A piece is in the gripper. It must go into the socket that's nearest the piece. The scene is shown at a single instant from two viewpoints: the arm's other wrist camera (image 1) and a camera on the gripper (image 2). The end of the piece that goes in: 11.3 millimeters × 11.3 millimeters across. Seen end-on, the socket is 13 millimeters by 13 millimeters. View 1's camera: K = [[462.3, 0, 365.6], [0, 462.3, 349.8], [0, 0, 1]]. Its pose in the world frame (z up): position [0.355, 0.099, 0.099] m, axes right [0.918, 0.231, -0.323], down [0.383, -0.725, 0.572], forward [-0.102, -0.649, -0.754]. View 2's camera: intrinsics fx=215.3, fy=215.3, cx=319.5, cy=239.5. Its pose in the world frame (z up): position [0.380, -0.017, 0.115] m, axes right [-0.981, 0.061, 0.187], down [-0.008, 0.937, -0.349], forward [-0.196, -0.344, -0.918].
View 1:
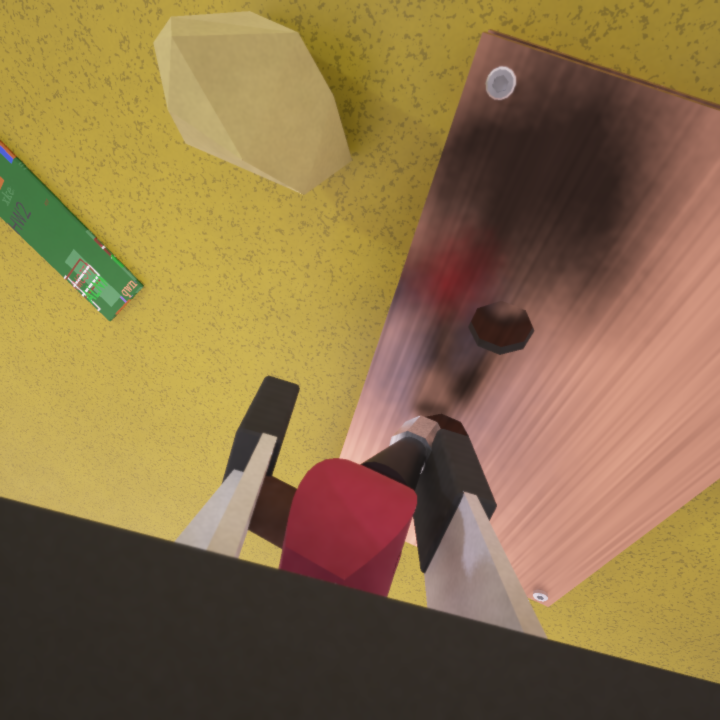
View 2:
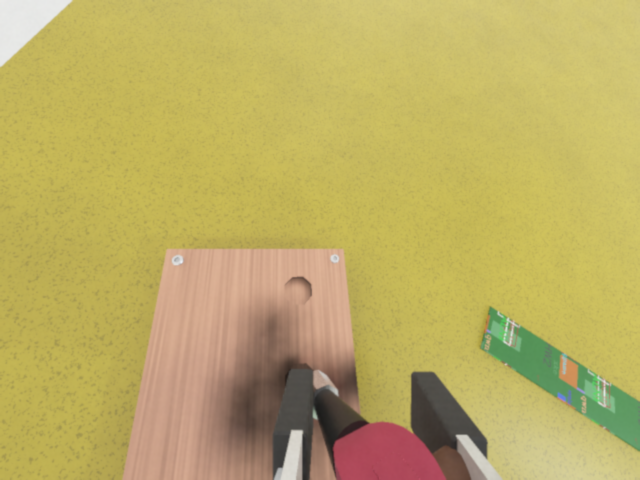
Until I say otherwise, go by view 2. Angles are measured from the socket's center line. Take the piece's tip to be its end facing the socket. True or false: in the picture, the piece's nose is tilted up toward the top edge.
True

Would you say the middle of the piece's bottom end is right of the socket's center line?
yes

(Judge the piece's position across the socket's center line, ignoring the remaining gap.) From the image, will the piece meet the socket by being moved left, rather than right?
Yes

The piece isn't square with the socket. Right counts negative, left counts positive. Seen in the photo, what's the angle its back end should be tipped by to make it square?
12.6°

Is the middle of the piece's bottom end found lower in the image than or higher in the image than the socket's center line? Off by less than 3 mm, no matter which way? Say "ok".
ok
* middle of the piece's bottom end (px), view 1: [423, 436]
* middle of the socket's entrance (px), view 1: [442, 432]
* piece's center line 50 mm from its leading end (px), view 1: [333, 556]
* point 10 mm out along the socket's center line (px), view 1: [435, 460]
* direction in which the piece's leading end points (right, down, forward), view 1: [0.41, -0.24, 0.88]
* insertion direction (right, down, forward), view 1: [0.32, -0.57, 0.75]
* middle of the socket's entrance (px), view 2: [300, 381]
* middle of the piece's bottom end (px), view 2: [313, 385]
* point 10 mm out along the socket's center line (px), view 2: [303, 388]
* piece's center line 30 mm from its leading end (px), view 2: [353, 449]
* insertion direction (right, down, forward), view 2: [-0.19, 0.35, 0.92]
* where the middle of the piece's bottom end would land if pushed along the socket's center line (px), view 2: [311, 382]
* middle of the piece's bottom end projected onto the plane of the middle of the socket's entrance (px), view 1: [427, 424]

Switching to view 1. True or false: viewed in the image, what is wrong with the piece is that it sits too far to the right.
False
